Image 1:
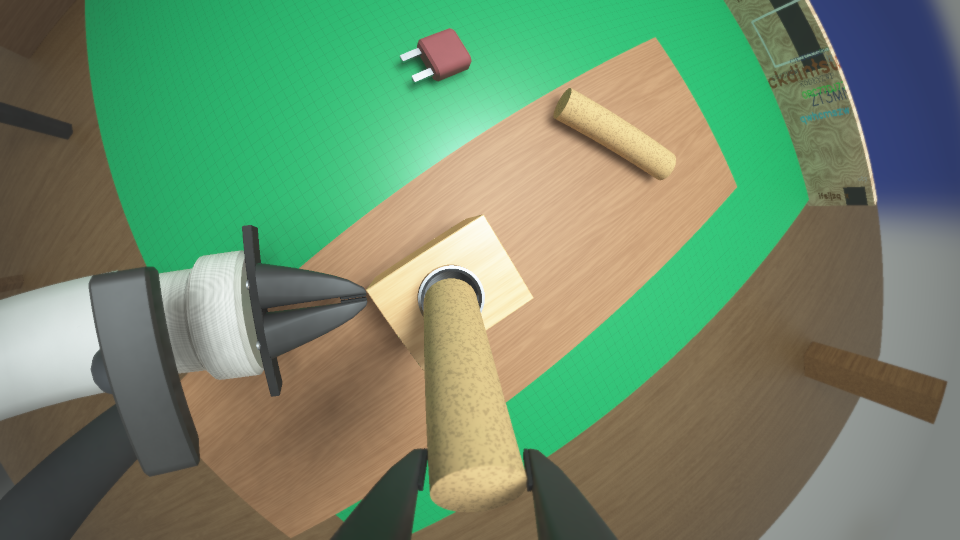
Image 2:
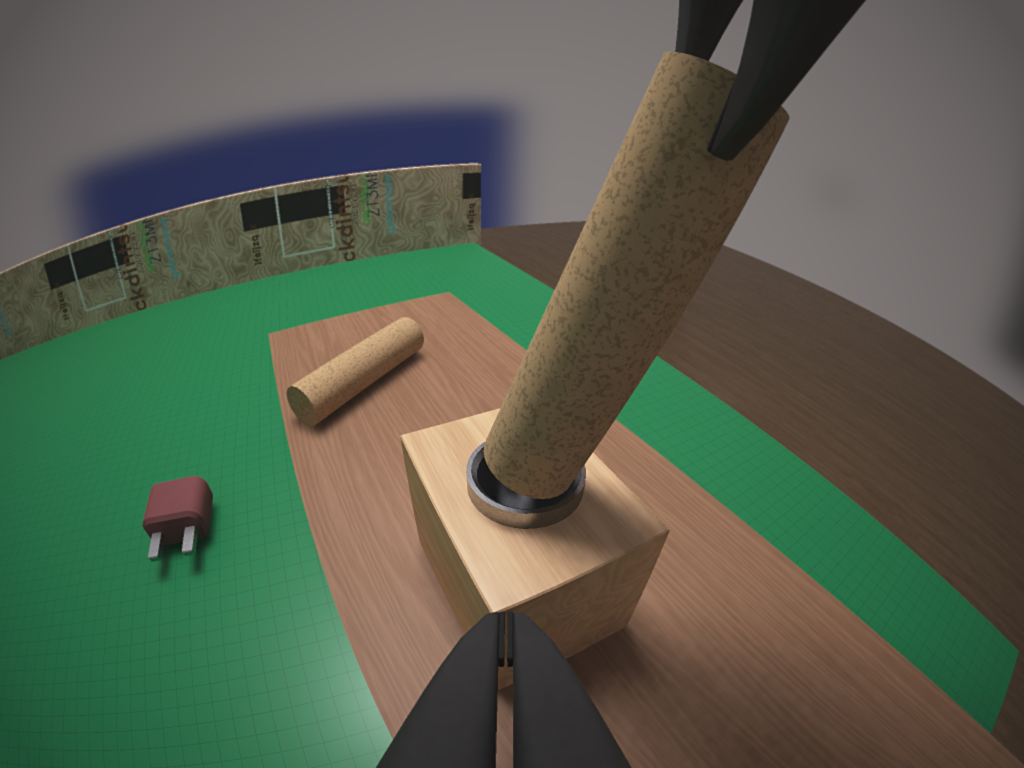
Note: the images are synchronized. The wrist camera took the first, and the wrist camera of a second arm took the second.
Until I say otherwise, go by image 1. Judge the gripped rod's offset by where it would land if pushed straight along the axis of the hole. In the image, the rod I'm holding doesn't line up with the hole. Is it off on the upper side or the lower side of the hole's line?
lower
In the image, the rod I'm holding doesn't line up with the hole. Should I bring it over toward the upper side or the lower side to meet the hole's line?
upper
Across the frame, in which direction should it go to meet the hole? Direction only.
right
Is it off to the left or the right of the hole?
left
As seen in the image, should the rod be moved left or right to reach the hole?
Right
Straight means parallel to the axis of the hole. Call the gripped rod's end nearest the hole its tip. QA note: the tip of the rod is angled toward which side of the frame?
Right
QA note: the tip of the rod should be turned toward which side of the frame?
Left
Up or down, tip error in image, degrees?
Up 19.2°
